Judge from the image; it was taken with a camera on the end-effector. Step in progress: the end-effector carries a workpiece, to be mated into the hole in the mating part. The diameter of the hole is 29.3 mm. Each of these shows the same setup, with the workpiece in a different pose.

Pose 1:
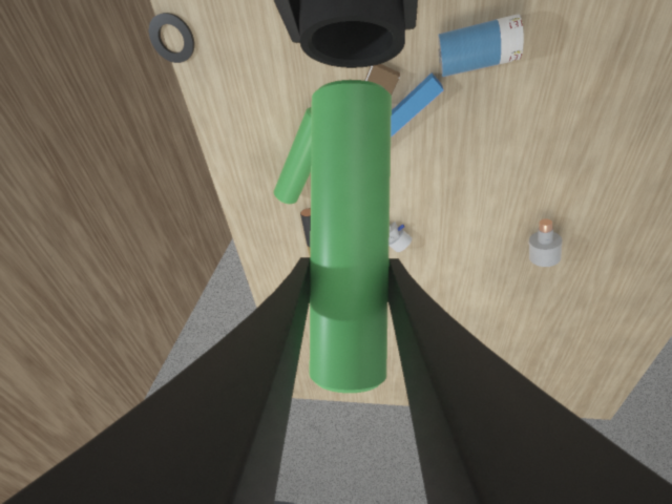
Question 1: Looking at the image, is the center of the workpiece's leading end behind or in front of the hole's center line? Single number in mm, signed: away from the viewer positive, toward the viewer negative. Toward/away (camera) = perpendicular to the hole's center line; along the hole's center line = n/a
0.0
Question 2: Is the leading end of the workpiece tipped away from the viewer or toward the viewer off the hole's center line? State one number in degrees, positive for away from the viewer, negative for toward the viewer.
0
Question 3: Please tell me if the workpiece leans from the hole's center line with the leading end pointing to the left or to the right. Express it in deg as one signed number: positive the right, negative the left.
0
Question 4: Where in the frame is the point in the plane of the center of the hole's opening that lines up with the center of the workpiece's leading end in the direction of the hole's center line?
(352, 45)
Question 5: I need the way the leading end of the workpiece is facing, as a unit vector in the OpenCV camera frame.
[0.01, -1.00, -0.04]

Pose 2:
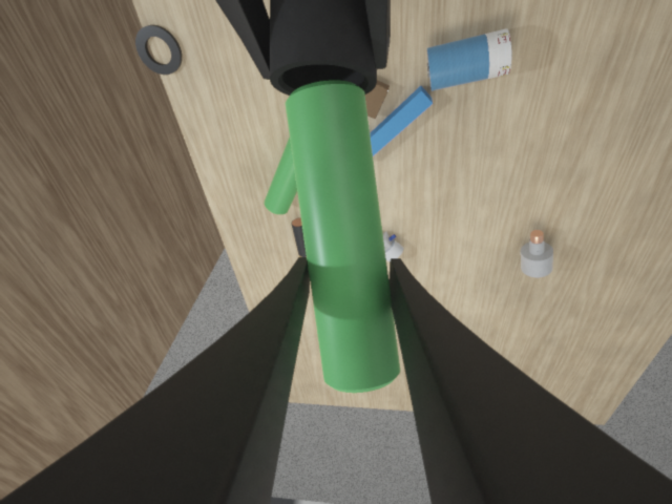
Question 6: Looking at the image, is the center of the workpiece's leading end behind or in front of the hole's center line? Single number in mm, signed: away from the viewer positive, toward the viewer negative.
2.2
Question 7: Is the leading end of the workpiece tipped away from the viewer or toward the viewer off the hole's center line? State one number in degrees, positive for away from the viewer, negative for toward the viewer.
1
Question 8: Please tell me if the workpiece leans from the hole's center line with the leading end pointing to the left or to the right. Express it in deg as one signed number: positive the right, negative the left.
-8
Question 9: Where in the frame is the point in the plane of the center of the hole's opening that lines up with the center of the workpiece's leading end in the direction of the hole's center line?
(324, 86)
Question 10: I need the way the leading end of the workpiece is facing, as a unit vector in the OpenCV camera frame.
[-0.13, -0.99, -0.05]
